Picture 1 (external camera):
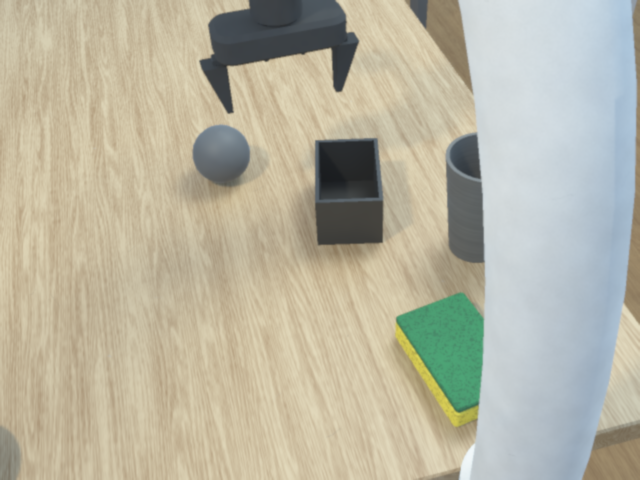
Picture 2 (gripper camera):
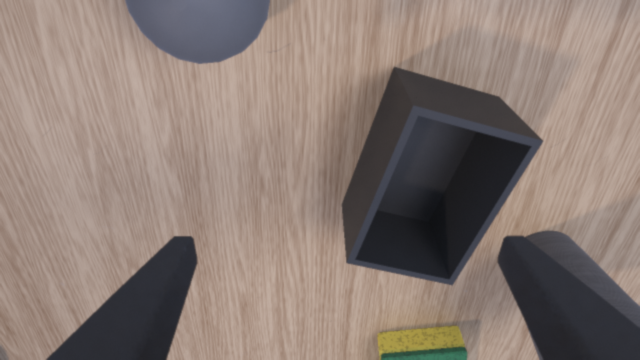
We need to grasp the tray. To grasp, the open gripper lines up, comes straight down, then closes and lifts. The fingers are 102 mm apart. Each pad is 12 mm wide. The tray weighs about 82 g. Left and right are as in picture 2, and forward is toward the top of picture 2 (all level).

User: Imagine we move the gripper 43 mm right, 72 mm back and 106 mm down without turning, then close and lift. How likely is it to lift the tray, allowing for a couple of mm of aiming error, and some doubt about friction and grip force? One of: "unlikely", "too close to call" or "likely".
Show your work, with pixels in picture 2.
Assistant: Open fingertips: [321, 223] and [480, 223]
Their height above the table: 25 mm
Way in: clear.
The fingers overlap it by 34 mm from their tips.
Width at the pads: 71 mm
Once gripped, the pads press on it about 5° from head-on.
Weight: about 82 g
Center of mass: [422, 174], 42 mm horizontally from the middle of where it's gripped
The pads can hold that.
Answer: likely

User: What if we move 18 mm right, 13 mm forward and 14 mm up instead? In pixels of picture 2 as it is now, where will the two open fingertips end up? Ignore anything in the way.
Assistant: [240, 247] and [590, 247]

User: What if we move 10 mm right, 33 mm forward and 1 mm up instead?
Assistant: [211, 165] and [560, 165]

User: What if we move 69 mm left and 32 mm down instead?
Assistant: [42, 195] and [298, 195]

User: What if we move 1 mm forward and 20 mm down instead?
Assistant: [208, 211] and [481, 211]

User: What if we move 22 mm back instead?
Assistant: [205, 294] and [486, 293]

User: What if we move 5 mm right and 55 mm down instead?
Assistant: [238, 165] and [466, 165]
